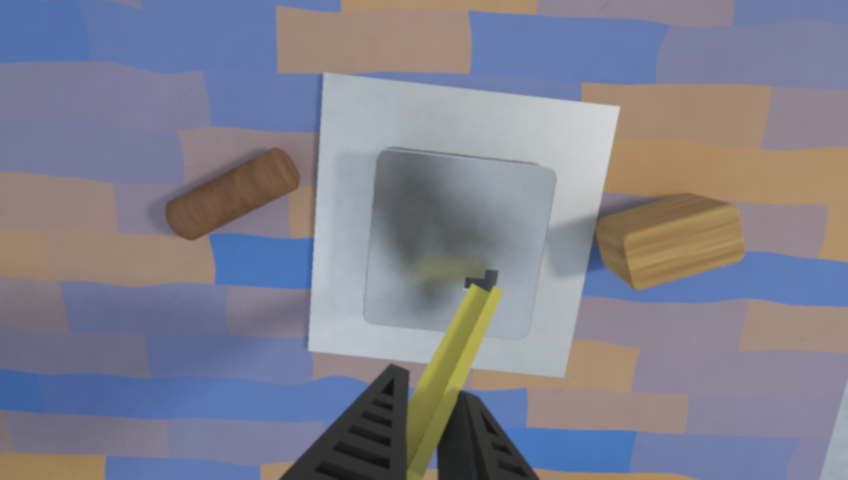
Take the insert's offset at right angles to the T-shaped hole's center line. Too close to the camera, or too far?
Too close.

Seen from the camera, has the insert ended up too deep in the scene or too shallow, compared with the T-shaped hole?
Too shallow

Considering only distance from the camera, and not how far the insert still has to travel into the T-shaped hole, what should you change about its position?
Move it farther from the camera

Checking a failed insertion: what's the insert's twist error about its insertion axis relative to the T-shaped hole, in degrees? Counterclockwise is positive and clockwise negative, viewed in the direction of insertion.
-16°

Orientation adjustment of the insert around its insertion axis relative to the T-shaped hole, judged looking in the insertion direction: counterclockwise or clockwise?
counterclockwise

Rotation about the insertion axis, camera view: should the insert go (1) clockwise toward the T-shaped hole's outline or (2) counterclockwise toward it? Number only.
2

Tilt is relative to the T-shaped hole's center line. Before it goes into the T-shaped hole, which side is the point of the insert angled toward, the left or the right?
It's angled toward the right.

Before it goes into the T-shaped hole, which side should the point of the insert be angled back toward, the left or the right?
It should be angled back toward the left.

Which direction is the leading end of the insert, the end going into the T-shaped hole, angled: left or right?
right

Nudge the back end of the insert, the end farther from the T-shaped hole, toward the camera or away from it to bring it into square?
Toward the camera

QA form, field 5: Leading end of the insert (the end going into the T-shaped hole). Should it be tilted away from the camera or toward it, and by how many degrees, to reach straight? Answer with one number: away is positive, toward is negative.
8°

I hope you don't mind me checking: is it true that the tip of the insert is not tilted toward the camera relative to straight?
No
